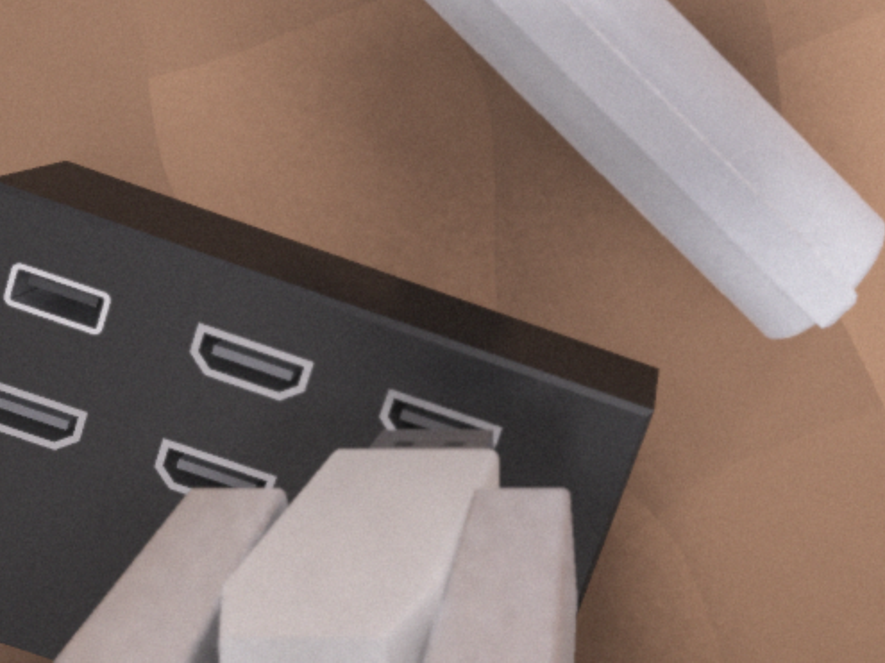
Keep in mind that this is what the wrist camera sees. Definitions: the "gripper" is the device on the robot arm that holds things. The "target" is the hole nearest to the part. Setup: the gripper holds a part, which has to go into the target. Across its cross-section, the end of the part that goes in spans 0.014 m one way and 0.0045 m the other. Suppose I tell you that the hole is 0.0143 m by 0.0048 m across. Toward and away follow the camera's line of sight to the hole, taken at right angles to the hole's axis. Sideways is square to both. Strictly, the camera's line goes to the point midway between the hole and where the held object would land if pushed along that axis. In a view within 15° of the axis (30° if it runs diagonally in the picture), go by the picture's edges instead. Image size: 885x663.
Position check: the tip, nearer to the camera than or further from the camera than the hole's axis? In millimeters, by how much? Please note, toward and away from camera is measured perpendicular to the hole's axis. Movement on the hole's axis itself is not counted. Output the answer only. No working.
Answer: nearer, 3.4 mm
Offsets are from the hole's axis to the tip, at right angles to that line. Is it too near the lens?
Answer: Yes
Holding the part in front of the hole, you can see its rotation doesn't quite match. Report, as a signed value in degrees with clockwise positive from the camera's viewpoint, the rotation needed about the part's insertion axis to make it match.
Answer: +20 degrees
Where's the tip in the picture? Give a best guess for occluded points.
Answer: [439, 445]
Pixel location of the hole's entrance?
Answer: [438, 430]
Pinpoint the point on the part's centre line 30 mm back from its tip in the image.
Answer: [349, 595]
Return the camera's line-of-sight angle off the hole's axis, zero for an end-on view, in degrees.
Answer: 30°
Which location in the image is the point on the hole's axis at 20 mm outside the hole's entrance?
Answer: [388, 509]
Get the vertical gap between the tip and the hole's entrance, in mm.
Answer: 8.9 mm
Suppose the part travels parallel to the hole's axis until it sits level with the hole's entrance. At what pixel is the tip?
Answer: [457, 414]
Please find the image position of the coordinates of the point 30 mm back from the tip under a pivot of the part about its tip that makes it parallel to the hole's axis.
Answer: [349, 595]
